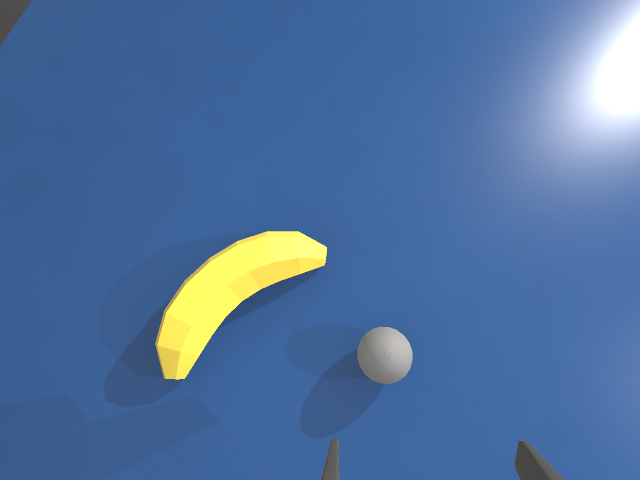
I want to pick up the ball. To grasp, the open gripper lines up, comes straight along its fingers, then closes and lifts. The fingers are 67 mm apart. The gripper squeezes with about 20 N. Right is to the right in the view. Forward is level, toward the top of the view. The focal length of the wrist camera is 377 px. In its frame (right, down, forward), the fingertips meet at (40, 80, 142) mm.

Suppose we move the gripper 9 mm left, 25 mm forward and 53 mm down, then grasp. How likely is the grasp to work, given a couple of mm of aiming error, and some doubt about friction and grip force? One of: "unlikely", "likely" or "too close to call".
unlikely

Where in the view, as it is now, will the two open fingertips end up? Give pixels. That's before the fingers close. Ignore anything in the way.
(318, 376) and (445, 377)

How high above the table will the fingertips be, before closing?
25 mm

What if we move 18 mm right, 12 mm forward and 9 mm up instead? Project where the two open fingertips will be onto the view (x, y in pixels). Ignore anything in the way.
(388, 419) and (573, 422)

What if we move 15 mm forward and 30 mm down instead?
(336, 401) and (480, 402)

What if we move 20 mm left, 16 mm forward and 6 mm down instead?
(288, 403) and (453, 405)

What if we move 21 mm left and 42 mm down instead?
(293, 432) and (432, 434)

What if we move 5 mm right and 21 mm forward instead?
(350, 390) and (521, 392)

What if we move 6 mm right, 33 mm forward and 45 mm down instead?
(346, 361) and (476, 362)

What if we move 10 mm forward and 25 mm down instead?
(336, 415) and (486, 417)

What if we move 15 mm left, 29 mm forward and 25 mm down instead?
(303, 369) and (448, 371)
